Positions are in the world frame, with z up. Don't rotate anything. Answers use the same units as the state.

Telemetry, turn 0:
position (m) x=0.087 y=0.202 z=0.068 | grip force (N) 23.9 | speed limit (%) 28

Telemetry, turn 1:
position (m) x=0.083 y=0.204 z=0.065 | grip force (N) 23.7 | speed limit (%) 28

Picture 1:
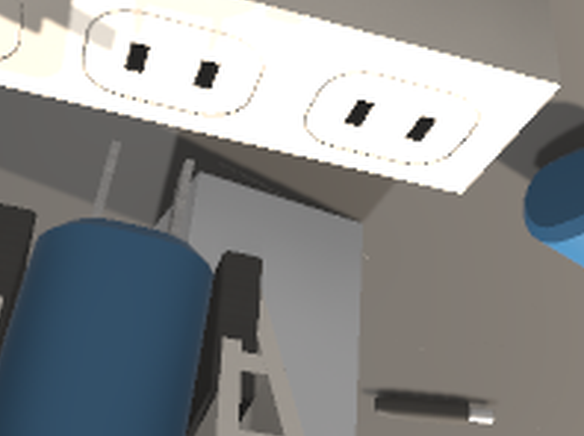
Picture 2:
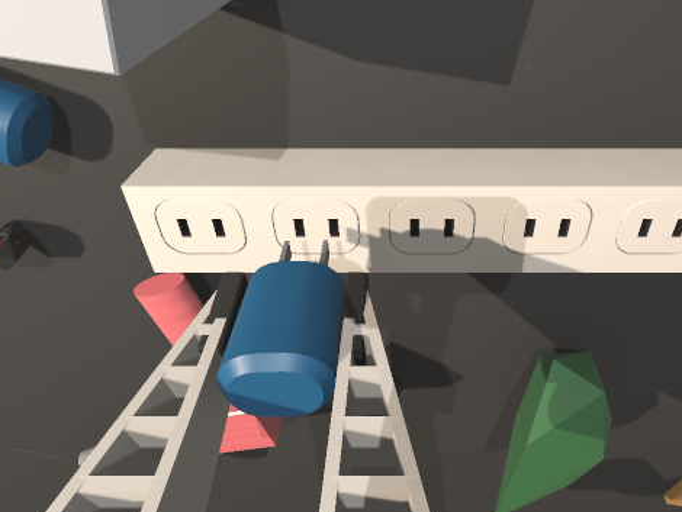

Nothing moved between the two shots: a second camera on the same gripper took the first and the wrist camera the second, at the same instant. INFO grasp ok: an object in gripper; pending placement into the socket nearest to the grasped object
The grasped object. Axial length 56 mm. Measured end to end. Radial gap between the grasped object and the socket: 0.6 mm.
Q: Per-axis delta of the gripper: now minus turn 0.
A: x=-0.004 y=0.002 z=-0.003
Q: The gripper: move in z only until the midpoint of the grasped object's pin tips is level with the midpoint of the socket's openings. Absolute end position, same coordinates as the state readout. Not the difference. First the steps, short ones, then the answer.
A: Now at x=0.083 y=0.204 z=0.065
Move by x=0.000 y=0.000 z=-0.017
x: 0.083 + 0.000 = 0.083
y: 0.204 + 0.000 = 0.204
z: 0.065 - 0.017 = 0.048
Answer: x=0.083 y=0.204 z=0.048
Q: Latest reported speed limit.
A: 28%
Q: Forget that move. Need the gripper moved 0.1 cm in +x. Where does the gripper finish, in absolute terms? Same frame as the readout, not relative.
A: x=0.084 y=0.204 z=0.065
